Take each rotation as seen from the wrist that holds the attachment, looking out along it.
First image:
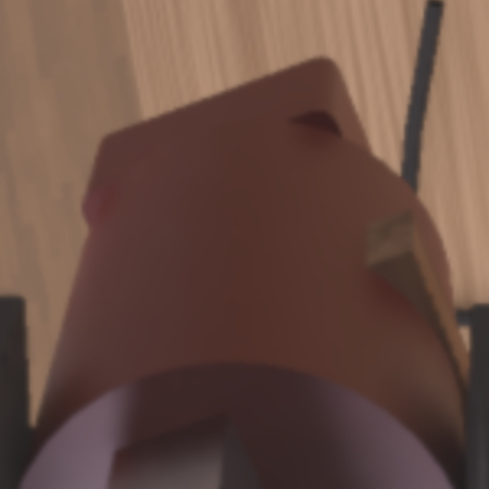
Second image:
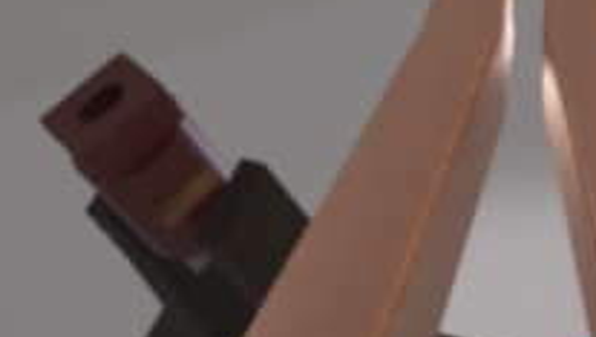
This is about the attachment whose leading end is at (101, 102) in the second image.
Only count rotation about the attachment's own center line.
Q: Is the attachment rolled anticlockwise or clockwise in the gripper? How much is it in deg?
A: 22 deg anticlockwise
